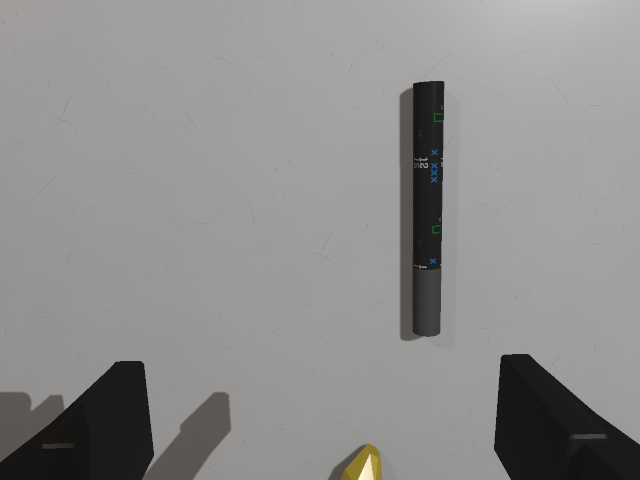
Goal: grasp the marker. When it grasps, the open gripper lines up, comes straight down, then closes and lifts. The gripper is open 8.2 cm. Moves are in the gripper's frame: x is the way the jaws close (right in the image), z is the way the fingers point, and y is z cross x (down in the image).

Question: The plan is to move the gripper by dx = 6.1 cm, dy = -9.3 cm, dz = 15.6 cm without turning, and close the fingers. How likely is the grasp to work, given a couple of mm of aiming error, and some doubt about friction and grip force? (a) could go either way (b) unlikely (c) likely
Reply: a

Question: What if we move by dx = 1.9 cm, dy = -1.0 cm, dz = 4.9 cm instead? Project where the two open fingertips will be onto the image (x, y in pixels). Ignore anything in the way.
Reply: (256, 296) and (501, 291)
